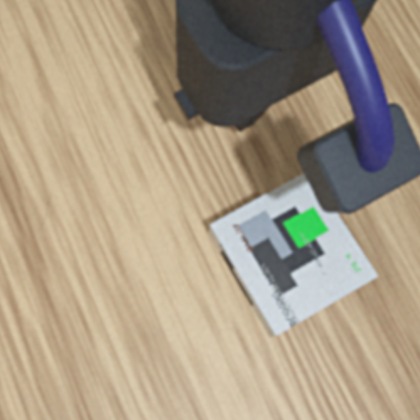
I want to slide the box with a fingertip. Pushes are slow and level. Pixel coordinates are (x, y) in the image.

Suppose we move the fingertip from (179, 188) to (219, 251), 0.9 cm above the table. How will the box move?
It slides, and turns counterclockwise by about 15° (seen from above).
